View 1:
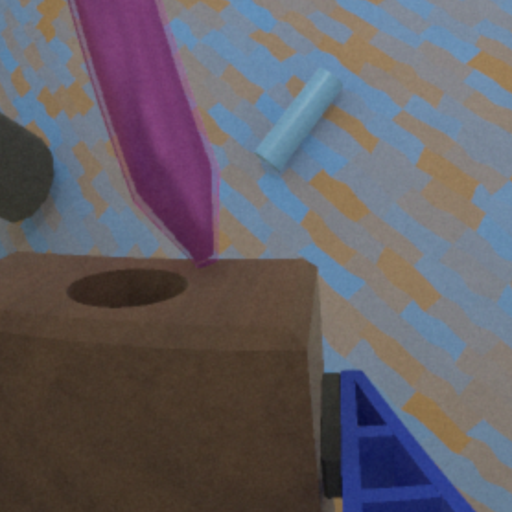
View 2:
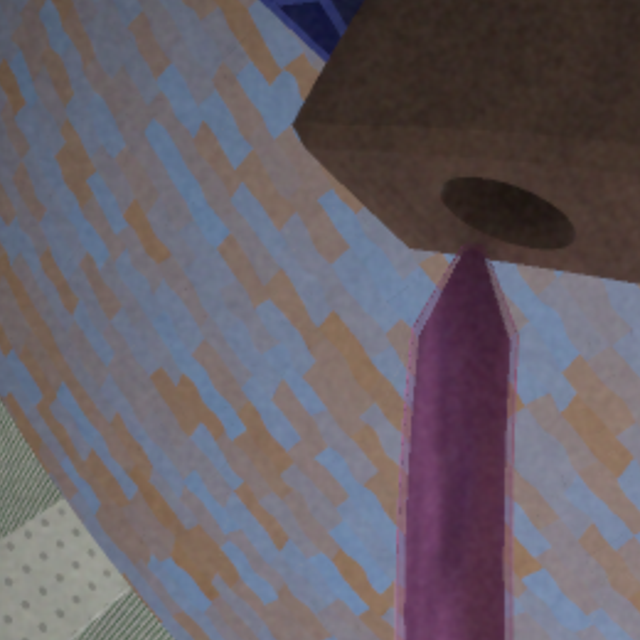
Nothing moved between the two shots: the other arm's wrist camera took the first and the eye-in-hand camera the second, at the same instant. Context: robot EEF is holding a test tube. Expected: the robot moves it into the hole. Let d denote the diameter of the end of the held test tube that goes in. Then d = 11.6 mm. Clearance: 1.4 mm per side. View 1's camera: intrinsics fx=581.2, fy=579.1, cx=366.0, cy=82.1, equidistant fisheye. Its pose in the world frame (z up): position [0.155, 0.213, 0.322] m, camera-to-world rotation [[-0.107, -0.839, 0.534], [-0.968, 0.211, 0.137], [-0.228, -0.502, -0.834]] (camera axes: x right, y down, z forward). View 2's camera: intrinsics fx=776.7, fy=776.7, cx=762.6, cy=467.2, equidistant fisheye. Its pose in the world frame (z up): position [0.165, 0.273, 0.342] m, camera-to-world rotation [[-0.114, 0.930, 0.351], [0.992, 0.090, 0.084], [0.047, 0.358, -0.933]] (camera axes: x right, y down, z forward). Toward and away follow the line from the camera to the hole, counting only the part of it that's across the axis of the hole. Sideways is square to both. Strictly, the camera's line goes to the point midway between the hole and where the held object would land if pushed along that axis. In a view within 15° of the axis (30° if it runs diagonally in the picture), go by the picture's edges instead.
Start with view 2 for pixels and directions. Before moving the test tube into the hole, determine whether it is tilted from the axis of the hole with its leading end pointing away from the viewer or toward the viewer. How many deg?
away, 11°
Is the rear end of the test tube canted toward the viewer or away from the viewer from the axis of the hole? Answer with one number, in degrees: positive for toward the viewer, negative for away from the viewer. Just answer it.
11
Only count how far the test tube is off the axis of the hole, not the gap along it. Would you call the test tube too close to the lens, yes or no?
No
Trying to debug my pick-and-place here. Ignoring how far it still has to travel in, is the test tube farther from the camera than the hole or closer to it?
Farther
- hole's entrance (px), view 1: [127, 286]
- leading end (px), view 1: [207, 263]
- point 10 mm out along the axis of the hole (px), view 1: [118, 200]
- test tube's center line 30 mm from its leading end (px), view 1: [124, 34]
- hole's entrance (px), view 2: [507, 215]
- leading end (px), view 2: [473, 249]
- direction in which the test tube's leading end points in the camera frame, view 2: [-0.05, -0.97, 0.23]
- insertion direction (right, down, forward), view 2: [0.25, -0.95, 0.18]
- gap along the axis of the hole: 1 mm
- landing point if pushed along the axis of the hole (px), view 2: [475, 244]
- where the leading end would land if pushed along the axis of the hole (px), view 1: [207, 267]
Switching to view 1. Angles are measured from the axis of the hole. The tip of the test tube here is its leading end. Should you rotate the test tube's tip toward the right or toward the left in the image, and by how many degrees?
Toward the left, 17°
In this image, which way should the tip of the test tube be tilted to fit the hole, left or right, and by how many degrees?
Left, 17 degrees
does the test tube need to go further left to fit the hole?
yes
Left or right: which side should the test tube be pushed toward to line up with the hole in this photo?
left
